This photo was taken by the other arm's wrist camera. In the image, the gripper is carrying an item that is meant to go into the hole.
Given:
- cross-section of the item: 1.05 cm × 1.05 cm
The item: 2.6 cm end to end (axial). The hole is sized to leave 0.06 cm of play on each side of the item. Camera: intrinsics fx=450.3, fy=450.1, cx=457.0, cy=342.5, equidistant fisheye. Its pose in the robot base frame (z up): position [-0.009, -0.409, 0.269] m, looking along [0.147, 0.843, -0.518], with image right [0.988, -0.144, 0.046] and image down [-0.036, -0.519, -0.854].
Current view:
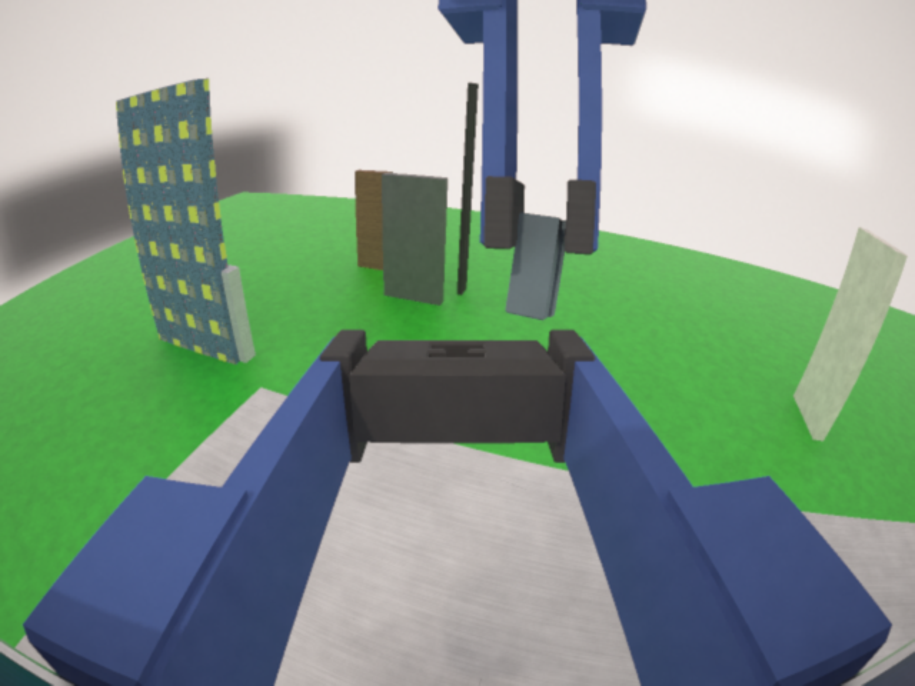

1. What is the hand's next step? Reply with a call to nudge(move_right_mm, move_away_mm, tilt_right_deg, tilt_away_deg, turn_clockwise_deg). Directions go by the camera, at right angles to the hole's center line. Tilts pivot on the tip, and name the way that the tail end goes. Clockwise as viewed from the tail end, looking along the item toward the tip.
nudge(-17.0, -24.5, -7, 0, -27)

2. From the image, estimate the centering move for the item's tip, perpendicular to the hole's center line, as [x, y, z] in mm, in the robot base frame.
[-22.4, -18.8, 6.0]

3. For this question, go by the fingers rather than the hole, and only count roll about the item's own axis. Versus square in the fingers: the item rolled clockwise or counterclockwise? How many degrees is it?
12.9 degrees clockwise

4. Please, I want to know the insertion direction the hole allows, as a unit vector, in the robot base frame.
[0.00, -0.31, -0.95]

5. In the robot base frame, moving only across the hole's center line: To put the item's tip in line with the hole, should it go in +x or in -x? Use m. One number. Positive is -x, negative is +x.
0.0224

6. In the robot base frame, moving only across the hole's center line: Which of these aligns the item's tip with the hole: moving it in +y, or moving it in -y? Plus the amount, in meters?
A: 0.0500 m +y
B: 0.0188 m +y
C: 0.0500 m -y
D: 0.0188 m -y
D

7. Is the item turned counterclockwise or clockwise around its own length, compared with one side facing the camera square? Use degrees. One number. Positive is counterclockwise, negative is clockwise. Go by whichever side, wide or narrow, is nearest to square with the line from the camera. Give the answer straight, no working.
-16.9

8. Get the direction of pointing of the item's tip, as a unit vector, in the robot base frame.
[-0.13, -0.28, -0.95]

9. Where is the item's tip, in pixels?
(530, 314)

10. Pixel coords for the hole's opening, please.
(457, 349)

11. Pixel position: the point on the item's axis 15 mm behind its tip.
(539, 258)

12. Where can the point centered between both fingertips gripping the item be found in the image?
(541, 247)

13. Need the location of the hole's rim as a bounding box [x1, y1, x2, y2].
[428, 343, 485, 356]

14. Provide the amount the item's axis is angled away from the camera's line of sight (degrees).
81.2

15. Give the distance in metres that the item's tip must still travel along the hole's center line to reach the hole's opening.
0.0035 m

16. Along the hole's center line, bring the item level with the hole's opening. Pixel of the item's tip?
(529, 327)

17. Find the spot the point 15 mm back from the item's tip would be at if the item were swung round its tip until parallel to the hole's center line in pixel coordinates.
(531, 257)

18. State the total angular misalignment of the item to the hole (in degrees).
7.5
